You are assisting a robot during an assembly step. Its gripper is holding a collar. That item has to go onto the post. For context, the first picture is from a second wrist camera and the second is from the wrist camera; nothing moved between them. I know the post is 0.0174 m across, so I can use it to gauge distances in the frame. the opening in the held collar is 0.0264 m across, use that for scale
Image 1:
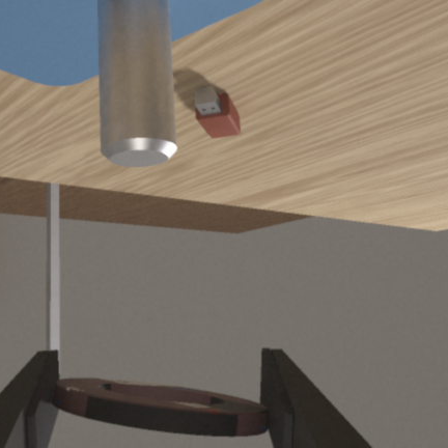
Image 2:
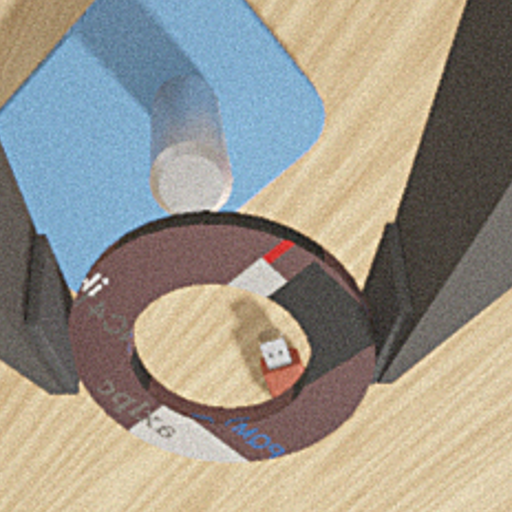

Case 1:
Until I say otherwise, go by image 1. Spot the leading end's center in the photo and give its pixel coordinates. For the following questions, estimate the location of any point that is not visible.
[161, 393]

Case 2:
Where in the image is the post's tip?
[139, 158]

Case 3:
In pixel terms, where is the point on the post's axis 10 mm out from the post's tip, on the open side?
[140, 201]

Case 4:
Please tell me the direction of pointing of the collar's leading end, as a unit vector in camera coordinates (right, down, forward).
[0.12, -0.96, 0.24]

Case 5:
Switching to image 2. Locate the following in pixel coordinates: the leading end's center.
[221, 343]

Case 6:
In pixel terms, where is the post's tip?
[191, 186]

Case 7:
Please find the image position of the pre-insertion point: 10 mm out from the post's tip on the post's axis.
[192, 209]

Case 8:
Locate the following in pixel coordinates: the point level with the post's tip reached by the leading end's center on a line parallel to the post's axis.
[205, 189]

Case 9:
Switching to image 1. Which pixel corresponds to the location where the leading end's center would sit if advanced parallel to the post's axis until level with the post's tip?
[151, 159]

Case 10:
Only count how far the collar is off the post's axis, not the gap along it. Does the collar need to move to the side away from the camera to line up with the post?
No

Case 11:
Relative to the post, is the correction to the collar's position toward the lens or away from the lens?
Toward the lens
